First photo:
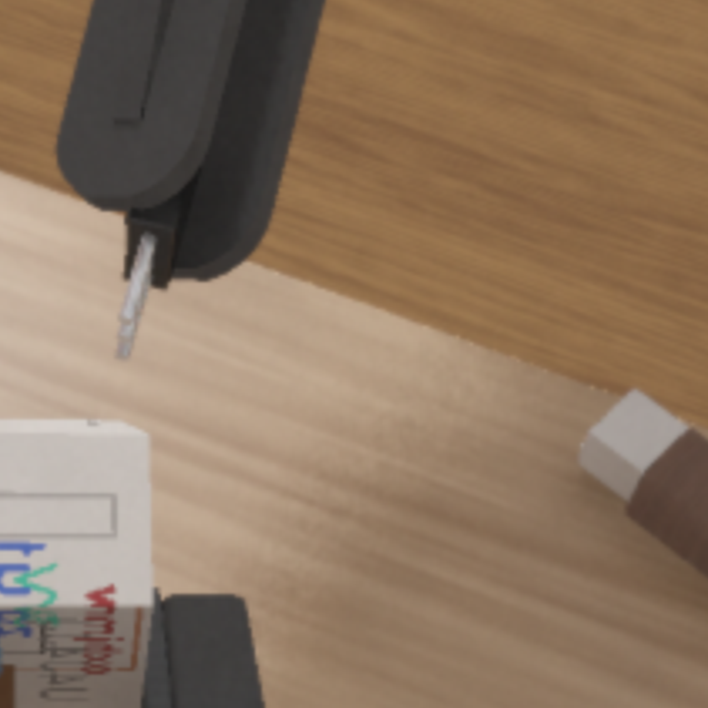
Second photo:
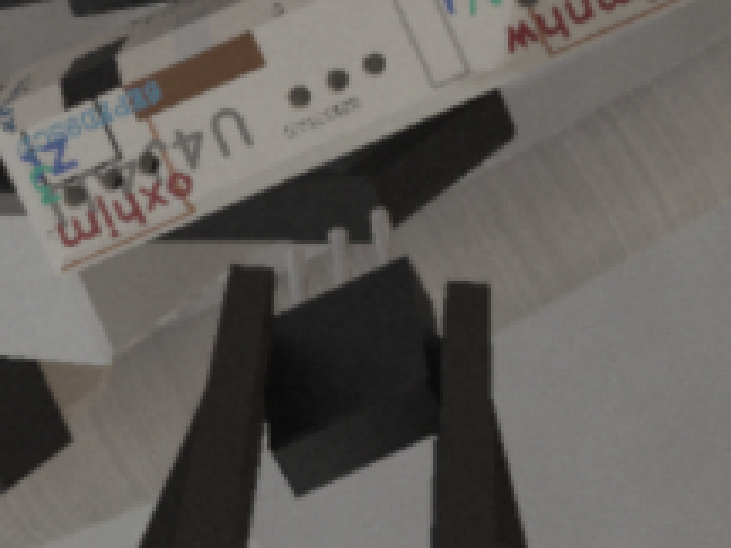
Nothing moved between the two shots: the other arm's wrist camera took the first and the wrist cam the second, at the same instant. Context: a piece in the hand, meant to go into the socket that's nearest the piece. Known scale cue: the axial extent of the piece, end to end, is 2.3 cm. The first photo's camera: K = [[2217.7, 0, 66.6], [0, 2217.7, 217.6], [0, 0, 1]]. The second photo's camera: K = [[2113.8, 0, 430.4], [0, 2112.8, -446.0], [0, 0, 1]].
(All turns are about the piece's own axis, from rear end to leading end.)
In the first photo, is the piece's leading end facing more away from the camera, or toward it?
toward
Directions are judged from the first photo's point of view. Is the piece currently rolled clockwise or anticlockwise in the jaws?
clockwise
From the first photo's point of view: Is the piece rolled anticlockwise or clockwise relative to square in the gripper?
clockwise
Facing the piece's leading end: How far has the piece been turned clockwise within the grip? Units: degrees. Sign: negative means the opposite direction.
28
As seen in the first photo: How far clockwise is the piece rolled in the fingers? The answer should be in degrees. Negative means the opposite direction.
28
